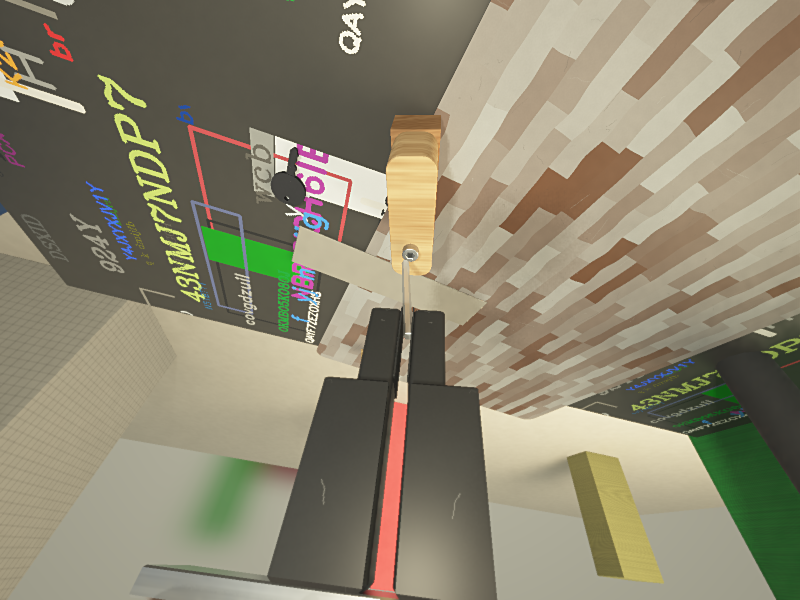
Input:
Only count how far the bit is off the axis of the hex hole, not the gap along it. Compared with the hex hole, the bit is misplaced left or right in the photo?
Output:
Left
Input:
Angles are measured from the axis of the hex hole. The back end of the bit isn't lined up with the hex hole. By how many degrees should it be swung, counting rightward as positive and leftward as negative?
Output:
-5°
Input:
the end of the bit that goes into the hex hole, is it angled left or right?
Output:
left
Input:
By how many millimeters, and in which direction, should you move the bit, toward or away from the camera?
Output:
4 mm toward the camera
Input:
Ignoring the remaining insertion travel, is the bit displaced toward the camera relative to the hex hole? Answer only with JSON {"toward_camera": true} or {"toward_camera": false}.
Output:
{"toward_camera": false}
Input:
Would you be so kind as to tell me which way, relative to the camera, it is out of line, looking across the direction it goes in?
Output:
Away from the camera
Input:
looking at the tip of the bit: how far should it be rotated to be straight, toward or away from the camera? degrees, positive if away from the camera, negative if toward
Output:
-10°
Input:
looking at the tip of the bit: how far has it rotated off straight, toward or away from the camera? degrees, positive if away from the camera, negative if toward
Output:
+10°
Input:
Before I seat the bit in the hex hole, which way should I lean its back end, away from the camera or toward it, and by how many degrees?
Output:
Away from the camera, by 10 degrees.
